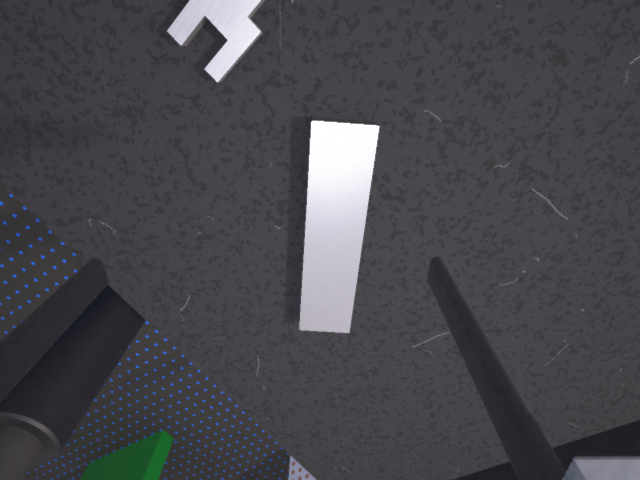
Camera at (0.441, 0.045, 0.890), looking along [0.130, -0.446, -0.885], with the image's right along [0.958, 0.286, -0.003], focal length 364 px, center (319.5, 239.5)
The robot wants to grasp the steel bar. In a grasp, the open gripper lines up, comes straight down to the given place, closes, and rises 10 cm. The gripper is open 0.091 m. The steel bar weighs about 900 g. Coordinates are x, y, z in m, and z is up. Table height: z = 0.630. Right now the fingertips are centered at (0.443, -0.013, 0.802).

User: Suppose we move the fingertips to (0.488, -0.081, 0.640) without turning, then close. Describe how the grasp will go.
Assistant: It's held firmly, and lifts cleanly.
